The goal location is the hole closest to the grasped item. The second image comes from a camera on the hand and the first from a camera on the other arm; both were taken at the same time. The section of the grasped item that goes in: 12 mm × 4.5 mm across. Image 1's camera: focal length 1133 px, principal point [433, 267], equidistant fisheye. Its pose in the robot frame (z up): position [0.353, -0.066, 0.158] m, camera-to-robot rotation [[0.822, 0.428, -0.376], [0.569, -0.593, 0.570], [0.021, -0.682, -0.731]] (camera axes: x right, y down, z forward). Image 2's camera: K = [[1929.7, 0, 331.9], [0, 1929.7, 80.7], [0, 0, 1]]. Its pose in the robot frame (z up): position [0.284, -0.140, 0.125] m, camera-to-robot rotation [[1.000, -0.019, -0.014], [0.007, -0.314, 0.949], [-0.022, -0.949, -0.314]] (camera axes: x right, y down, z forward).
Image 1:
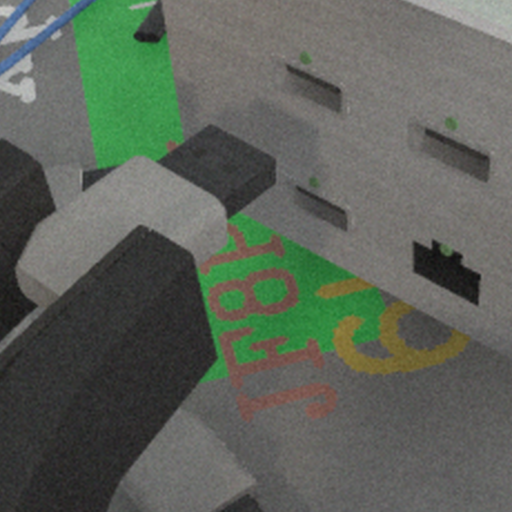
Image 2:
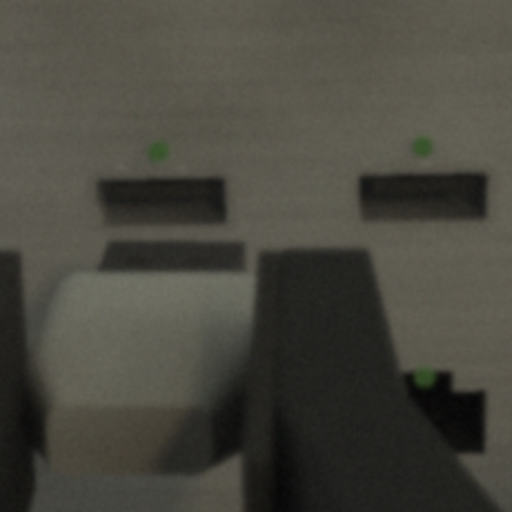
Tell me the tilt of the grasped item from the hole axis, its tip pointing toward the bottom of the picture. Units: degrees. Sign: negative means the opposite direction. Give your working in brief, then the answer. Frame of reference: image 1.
Tip at [243, 152]
30 mm back along its center line: [80, 274]
If it were straight, that would be at [84, 285]
The difference has a component of 11.4 px toward the top of the picture
At about 8.17 px/mm, that's 11.4 / 8.17 = 1.4 mm
Its rear end leans asin(1.4 / 30) = 3° that way, so its tip points toward the bottom of the picture
Answer: 3
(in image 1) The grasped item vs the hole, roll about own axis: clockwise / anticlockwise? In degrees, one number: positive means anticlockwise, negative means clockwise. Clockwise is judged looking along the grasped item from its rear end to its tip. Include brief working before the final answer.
Across its tip, its midline runs from [211, 135] to [277, 170]
Matched to the hole, that would run from [211, 135] to [277, 169]
So it's rolled about 1° clockwise
Answer: -1
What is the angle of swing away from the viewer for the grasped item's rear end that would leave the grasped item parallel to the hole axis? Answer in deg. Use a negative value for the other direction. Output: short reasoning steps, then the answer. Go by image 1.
If it were straight, the grasped item would be seen about 58° from end-on
It's seen about 56° from end-on
Its rear end leans 58 - 56 = 2° toward the viewer, so its tip points away from the viewer
Answer: 2
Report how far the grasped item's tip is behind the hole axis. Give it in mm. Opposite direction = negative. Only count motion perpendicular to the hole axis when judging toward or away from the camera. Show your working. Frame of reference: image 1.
Image 1: tip at [243, 152], hole at [308, 86]
Image 2: tip at [177, 264], hole at [161, 202]
Let g be the gap along the axis, d the offset away from image 1's camera, and s the offset downward in image 1
s ≈ 1.6 mm
In image 1 it looks 12.4 mm out along the axis: 0.81 g + 0.59 d = 12.4
In image 2 it looks 5.0 mm out along the axis: 0.38 g + 0.84 d + 0.39 s = 5.0
Solving: g = 17.2 mm, d = -2.6 mm
Answer: -2.6
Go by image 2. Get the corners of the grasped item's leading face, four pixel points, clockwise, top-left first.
[107, 239], [245, 240], [246, 289], [109, 288]
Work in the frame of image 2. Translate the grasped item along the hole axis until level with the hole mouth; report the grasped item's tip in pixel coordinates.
[192, 191]
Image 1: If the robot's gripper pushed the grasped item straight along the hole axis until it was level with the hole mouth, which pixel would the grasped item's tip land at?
[324, 87]
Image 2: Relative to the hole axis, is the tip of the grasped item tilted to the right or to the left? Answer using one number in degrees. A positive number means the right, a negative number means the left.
1
